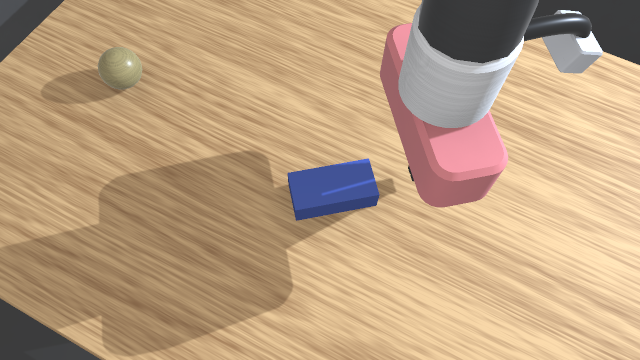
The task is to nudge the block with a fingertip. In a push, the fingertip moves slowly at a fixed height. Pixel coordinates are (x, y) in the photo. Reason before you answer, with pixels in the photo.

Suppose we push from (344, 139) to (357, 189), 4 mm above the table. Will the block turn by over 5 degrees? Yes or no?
Center of mass: (332, 189)
Looking along the push, its line passes 25 mm left of the center of mass.
Pushing on the left turns it clockwise.
Answer: Yes
